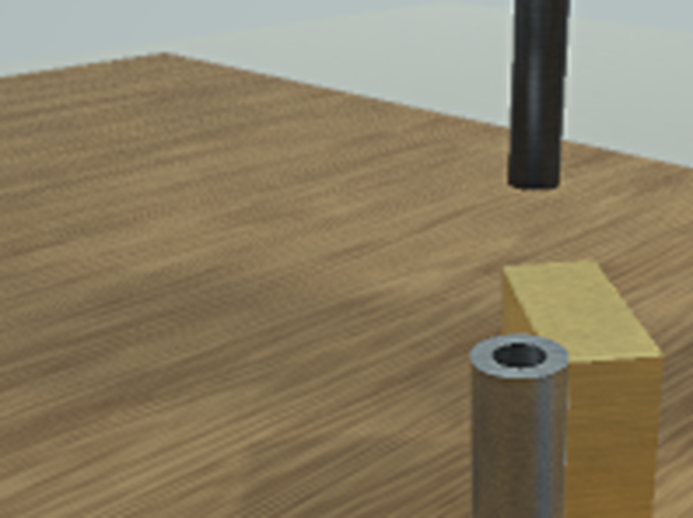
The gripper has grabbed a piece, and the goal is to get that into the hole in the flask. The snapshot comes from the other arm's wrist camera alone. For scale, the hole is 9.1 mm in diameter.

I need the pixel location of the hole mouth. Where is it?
[519, 355]

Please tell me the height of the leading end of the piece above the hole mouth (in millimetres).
27.5 mm

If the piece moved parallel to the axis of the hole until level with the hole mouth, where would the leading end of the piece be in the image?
[531, 344]

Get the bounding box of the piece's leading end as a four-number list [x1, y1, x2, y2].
[507, 176, 559, 191]

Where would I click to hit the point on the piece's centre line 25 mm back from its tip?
[541, 17]

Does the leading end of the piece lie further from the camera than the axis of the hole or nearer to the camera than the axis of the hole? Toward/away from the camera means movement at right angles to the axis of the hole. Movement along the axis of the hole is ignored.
further

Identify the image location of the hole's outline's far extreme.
[519, 343]

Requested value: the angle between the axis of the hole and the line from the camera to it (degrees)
63.7°

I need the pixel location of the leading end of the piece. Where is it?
[533, 183]

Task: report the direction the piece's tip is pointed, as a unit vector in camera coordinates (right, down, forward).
[-0.03, 0.92, 0.38]

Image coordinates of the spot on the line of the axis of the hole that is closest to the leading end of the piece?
[521, 191]
